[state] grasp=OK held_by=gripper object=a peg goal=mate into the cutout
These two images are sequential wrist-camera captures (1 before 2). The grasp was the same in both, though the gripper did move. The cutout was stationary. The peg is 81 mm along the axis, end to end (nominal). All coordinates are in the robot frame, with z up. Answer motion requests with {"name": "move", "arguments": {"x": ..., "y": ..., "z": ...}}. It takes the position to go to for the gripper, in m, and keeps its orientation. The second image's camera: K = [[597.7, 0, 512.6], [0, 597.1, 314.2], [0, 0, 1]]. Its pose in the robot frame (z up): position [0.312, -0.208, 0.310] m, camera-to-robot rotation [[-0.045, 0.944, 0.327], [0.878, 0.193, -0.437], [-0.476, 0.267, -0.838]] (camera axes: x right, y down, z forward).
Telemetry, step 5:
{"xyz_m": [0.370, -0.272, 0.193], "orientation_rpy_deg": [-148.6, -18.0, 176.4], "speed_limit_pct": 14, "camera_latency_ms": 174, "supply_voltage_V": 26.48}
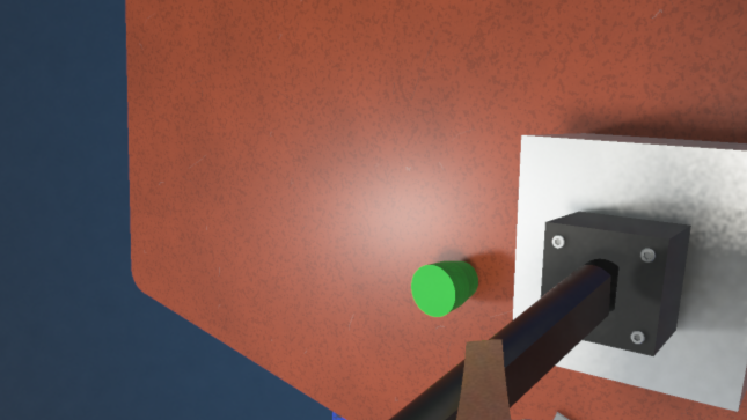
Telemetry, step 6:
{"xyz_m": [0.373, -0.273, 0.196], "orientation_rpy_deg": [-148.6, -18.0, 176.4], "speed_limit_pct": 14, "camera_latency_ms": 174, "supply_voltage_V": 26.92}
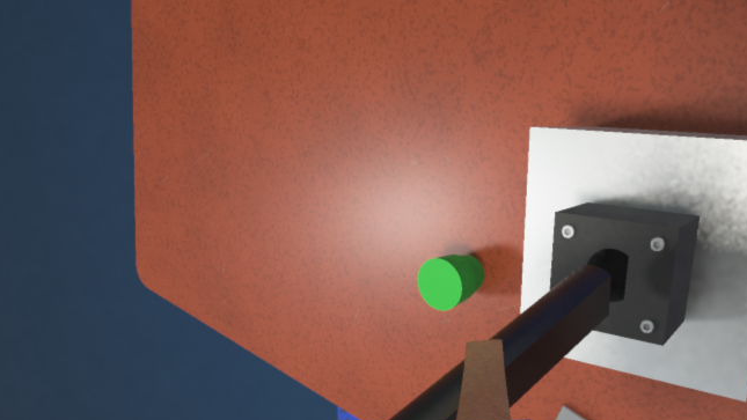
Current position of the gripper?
[0.373, -0.273, 0.196]

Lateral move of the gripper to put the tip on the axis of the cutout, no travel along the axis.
{"name": "move", "arguments": {"x": 0.373, "y": -0.275, "z": 0.196}}

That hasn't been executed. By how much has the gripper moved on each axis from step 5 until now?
[0.003, -0.001, 0.003]

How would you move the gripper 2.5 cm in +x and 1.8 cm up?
{"name": "move", "arguments": {"x": 0.398, "y": -0.273, "z": 0.214}}
